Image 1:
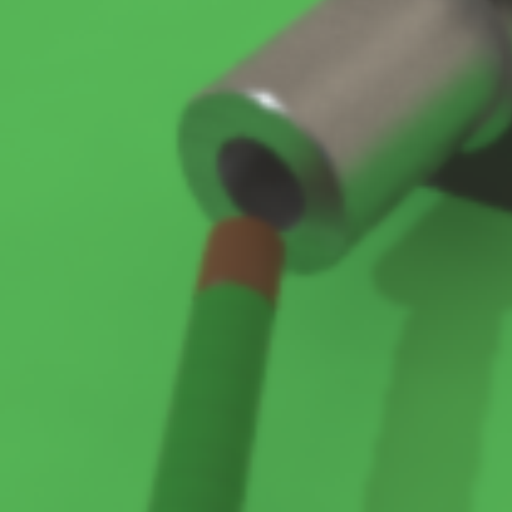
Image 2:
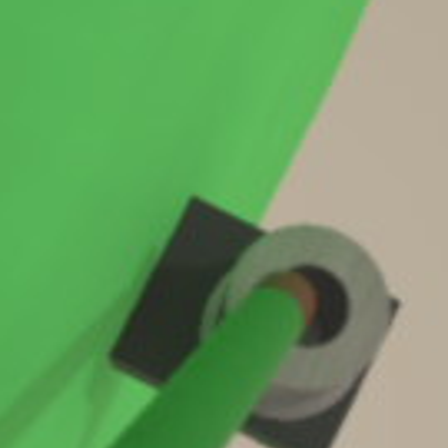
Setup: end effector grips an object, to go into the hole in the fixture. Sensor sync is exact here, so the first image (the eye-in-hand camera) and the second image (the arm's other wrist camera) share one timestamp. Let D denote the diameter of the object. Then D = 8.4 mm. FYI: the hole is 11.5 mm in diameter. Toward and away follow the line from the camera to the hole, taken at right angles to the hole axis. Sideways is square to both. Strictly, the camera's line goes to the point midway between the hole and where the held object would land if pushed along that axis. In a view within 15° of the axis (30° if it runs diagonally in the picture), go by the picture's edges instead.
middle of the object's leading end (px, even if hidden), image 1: [247, 241]
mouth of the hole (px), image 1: [259, 184]
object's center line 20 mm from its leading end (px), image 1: [219, 382]
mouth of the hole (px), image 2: [308, 305]
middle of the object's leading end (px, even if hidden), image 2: [285, 299]
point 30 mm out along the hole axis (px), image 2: [343, 262]
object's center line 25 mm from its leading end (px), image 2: [243, 353]
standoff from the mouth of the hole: 5.1 mm
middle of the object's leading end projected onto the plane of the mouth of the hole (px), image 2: [281, 305]
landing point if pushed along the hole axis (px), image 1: [276, 214]
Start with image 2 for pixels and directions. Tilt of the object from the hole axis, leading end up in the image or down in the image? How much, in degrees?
23° up
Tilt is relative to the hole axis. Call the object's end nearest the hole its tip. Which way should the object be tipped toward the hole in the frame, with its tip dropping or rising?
dropping
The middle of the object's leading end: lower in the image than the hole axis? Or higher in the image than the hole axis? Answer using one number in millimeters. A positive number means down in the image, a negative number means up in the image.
-0.1
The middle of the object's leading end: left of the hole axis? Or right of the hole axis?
left
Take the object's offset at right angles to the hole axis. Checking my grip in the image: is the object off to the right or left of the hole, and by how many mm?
Left, 3.7 mm
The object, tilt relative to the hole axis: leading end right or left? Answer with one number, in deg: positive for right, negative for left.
17
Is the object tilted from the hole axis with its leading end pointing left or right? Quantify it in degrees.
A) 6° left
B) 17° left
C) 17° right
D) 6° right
C
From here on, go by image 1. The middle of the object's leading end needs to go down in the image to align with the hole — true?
no
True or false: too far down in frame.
True
